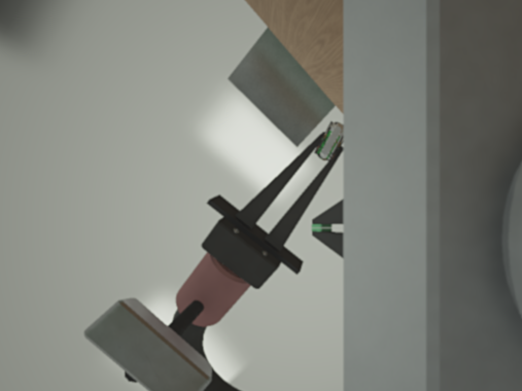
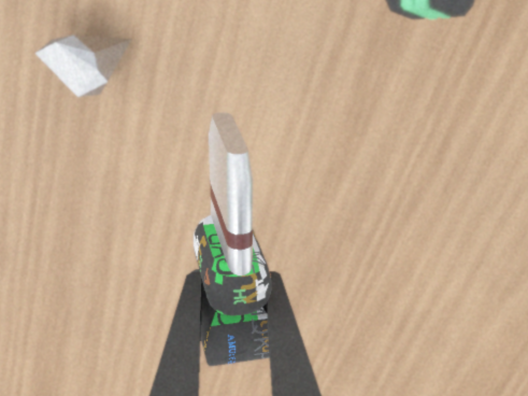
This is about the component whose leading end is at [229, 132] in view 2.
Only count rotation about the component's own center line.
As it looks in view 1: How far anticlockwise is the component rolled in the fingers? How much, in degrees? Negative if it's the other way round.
11

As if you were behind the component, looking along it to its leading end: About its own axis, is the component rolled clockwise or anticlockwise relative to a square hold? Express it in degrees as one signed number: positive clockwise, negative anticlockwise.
11

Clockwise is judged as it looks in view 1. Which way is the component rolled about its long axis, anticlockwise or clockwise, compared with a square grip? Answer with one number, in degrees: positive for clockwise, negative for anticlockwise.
-11

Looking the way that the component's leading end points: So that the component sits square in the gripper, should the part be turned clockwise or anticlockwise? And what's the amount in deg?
Anticlockwise, 11 degrees
